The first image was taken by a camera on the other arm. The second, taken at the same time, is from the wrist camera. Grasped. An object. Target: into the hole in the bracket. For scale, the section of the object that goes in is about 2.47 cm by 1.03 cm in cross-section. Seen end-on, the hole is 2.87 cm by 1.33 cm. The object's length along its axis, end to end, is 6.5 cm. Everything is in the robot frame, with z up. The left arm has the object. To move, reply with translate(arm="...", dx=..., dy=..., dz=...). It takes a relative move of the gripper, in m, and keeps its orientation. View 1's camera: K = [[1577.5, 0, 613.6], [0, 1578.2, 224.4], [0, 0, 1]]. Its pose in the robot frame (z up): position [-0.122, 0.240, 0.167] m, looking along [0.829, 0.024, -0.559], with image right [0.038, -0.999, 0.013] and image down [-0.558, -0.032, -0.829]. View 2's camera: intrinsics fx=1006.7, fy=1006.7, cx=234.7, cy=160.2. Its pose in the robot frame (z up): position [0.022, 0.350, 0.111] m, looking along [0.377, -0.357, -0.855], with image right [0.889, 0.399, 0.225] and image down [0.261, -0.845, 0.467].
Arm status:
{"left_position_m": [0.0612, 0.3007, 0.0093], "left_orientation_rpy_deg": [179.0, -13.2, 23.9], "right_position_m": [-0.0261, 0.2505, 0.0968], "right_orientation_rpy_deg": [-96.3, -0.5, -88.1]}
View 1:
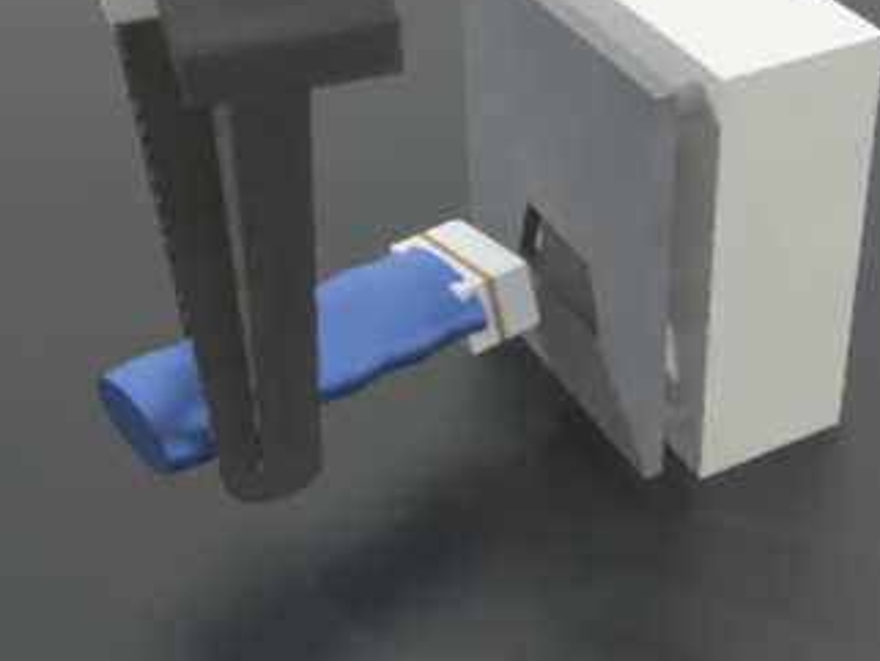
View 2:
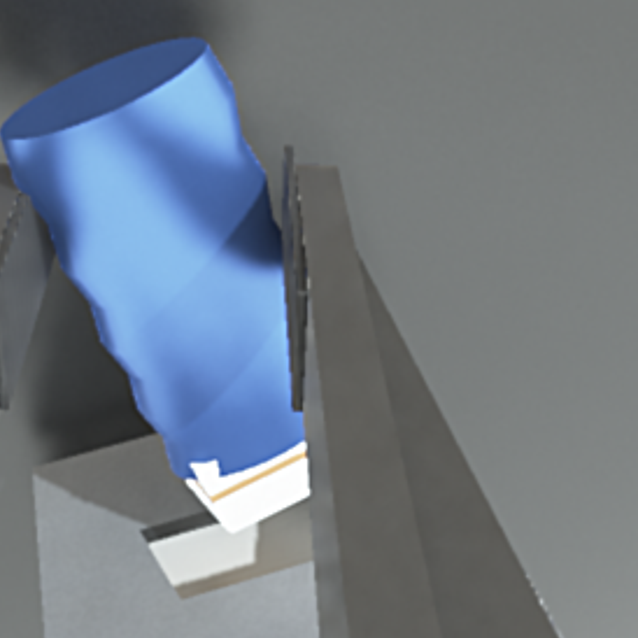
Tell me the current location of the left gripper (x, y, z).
[0.0612, 0.3007, 0.0093]
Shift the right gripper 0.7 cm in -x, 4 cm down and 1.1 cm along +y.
translate(arm="right", dx=-0.0070, dy=0.0110, dz=-0.0400)
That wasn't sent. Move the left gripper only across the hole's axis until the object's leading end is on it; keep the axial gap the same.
translate(arm="left", dx=-0.0056, dy=-0.0036, dz=0.0015)
